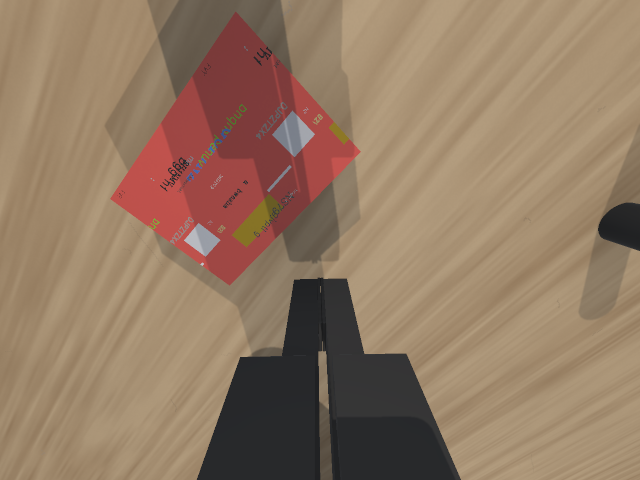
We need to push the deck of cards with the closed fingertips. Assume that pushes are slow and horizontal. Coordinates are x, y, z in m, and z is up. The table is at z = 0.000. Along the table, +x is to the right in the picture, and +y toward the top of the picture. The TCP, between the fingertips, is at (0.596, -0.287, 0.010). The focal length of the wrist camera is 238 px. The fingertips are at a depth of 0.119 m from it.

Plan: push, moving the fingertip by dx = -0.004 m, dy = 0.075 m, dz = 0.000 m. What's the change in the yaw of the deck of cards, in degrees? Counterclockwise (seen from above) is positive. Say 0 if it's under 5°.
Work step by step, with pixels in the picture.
The push goes from (320, 289) to (310, 122).
In the picture, it goes mostly up.
The center of mass is at (238, 173).
The push's line passes right of the center of mass.
Pushing up, right of the center of mass, turns it counterclockwise.
Answer: 34

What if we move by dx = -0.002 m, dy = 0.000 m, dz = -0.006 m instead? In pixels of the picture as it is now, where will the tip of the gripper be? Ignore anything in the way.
(316, 282)
